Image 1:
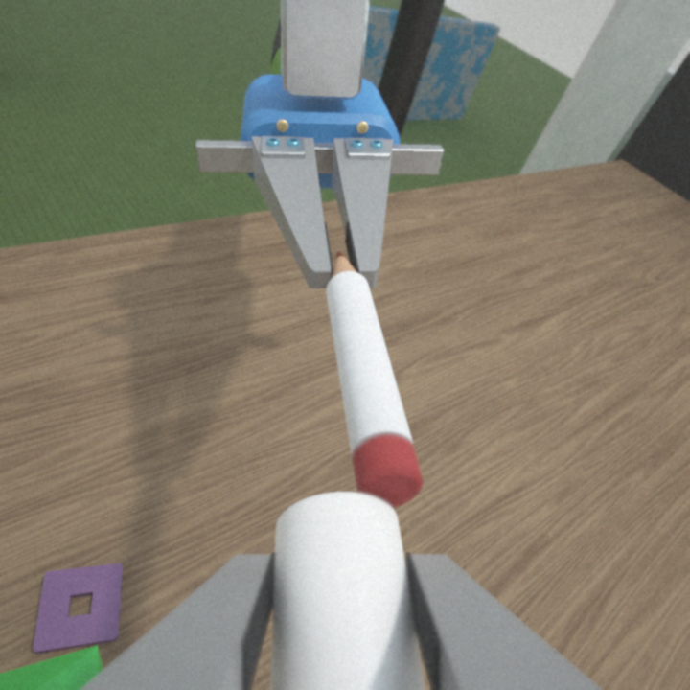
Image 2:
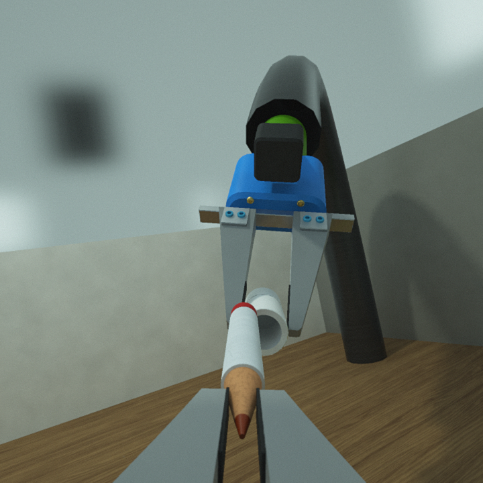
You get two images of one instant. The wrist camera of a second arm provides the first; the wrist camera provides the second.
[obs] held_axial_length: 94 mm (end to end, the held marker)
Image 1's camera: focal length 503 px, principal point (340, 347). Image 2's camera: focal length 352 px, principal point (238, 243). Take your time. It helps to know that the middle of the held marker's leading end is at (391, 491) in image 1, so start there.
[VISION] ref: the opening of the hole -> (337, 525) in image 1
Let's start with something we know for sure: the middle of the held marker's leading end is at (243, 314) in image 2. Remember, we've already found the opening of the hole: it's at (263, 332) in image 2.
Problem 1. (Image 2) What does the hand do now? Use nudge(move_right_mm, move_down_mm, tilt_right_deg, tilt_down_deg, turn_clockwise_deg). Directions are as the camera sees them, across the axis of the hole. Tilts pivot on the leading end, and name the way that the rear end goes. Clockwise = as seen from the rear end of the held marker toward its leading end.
nudge(9.7, 9.0, -2, -3, 0)
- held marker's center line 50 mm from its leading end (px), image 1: (356, 331)
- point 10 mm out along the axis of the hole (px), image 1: (334, 481)
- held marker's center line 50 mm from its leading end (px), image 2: (243, 356)
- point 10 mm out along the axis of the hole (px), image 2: (264, 338)
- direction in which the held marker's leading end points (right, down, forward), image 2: [0.02, -0.08, 1.00]
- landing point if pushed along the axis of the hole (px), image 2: (244, 313)
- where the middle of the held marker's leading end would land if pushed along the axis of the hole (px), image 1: (392, 498)
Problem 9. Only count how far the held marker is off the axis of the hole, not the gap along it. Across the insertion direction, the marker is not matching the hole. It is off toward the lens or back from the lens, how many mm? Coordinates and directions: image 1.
Toward the lens, 7.4 mm.
